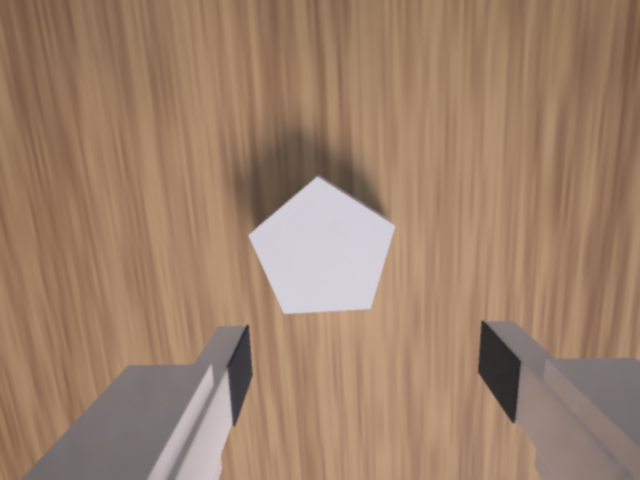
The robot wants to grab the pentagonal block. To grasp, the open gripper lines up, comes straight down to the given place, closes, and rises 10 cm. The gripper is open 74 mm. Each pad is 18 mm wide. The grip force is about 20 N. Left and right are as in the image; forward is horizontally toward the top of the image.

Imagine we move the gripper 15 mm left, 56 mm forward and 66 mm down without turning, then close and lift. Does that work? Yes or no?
No

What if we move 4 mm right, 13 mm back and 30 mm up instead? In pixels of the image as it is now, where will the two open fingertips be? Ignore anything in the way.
[244, 452] and [533, 450]

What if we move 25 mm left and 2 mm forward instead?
[175, 344] and [401, 340]

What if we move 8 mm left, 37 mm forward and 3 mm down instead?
[222, 238] and [459, 232]

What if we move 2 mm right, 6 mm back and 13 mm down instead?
[263, 348] and [468, 345]

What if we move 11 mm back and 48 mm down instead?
[272, 318] and [436, 315]

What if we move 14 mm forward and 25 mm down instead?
[262, 284] and [457, 280]
